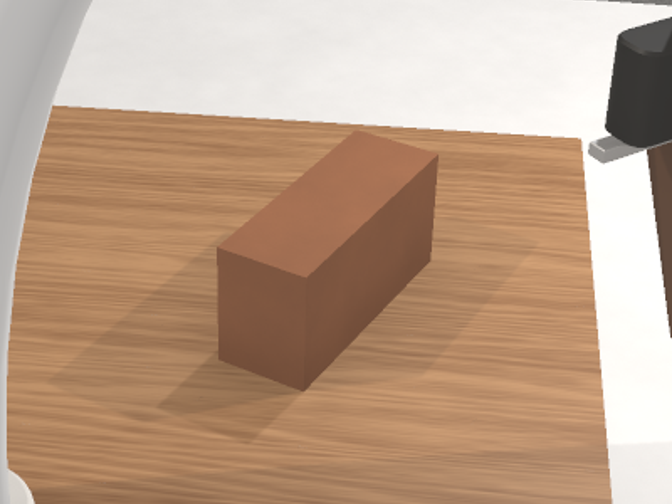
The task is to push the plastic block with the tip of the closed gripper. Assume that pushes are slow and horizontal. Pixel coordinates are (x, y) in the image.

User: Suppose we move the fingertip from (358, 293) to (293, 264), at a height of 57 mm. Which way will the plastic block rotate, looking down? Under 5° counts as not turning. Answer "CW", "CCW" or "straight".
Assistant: CW
